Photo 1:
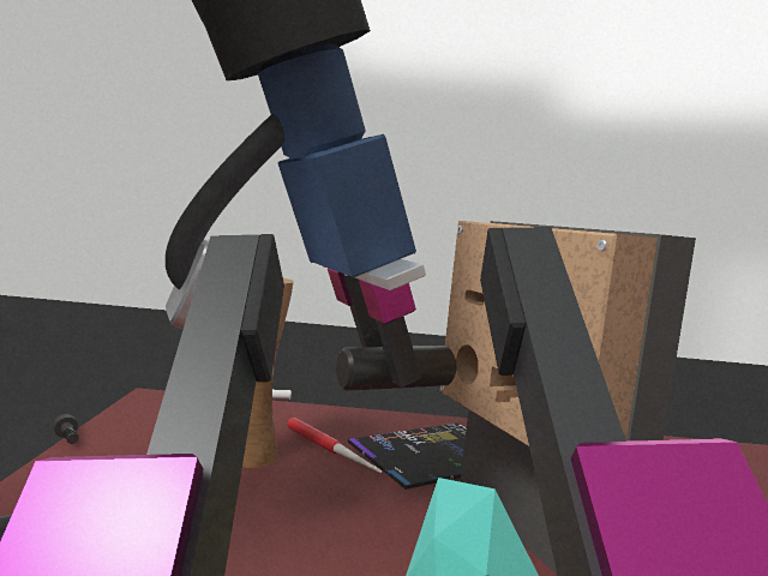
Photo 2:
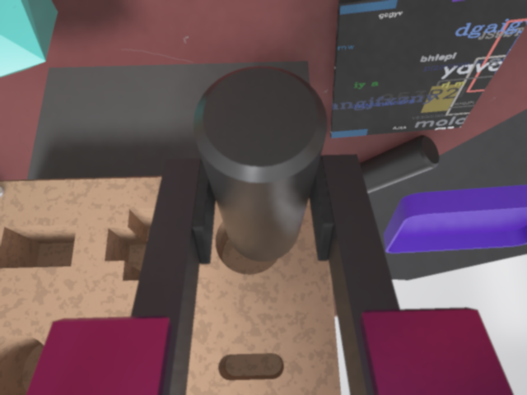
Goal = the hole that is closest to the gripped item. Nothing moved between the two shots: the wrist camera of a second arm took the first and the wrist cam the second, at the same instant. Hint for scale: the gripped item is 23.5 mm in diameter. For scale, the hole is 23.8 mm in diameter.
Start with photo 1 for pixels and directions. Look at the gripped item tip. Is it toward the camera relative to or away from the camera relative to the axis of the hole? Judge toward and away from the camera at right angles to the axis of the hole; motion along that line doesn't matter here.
away
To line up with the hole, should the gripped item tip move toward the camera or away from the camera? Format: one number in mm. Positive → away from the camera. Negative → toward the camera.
-5.2
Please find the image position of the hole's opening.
(466, 364)
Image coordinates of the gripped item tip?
(447, 365)
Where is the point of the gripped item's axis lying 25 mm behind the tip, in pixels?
(410, 366)
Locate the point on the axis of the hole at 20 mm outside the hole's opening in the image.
(437, 365)
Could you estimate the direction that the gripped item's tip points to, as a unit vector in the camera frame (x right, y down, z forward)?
[0.90, 0.03, 0.43]
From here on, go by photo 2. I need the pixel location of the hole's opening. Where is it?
(249, 240)
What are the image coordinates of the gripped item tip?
(263, 227)
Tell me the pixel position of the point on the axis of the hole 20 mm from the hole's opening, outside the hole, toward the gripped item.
(246, 223)
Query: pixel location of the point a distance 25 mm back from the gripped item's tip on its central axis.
(262, 200)
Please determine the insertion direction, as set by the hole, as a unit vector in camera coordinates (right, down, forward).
[0.01, 0.35, 0.94]
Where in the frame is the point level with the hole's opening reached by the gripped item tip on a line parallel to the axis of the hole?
(263, 235)
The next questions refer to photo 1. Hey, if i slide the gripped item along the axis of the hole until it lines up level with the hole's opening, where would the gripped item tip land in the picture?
(462, 364)
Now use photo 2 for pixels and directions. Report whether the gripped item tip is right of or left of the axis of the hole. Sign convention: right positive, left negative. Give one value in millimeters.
5.0
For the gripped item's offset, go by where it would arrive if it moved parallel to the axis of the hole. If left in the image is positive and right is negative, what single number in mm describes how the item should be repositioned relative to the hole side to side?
+5.0 mm
